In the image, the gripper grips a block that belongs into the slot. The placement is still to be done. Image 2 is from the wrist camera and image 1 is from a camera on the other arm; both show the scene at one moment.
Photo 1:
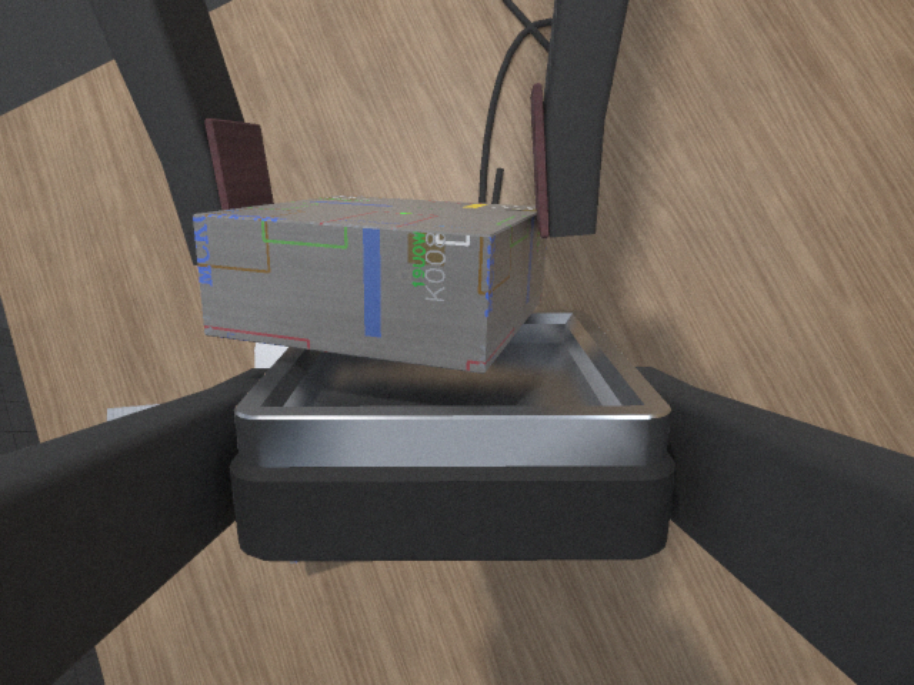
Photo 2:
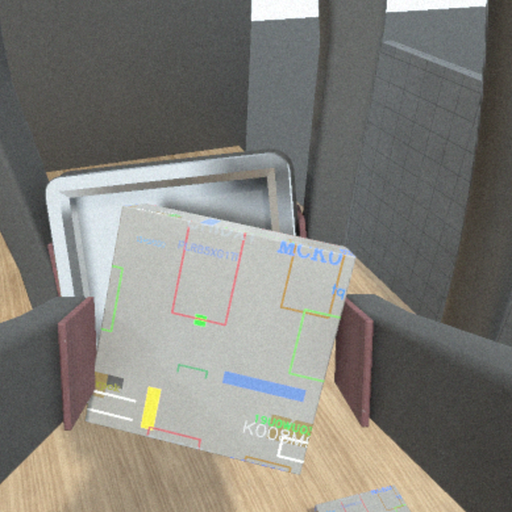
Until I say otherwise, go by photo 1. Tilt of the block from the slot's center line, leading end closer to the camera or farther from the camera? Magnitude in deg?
Farther, 1°
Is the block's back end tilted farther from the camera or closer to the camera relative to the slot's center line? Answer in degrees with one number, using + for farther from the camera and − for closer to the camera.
-1
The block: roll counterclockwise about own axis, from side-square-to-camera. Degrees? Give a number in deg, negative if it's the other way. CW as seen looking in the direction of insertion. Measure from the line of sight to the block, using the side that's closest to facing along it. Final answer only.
-23
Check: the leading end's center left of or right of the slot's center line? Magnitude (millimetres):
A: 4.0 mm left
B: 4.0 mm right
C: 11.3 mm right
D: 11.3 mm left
D
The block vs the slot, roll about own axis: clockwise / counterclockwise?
Clockwise
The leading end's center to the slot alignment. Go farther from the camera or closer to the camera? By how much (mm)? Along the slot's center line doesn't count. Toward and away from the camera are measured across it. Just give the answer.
Closer, 10.1 mm
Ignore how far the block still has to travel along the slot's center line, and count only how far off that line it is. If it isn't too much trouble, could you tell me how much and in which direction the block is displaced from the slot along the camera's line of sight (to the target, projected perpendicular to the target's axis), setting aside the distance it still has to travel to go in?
10.1 mm away from the camera
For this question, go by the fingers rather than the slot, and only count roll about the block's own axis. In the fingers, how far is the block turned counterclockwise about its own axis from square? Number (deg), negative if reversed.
-12
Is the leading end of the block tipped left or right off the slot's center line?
Left
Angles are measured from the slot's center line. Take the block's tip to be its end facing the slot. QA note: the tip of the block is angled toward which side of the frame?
Left
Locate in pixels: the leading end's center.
[395, 316]
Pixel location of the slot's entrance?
[452, 349]
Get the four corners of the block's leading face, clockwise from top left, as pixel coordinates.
[204, 336], [341, 281], [542, 301], [484, 374]
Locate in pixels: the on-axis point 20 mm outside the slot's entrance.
[452, 245]
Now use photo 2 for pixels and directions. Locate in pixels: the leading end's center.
[223, 321]
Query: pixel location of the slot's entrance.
[177, 287]
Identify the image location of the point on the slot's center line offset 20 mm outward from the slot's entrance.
[163, 303]
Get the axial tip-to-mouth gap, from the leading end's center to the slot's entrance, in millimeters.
4.2 mm
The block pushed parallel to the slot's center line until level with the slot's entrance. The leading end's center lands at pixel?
[224, 317]
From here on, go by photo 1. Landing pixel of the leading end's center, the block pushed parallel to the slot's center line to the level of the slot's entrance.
[396, 335]
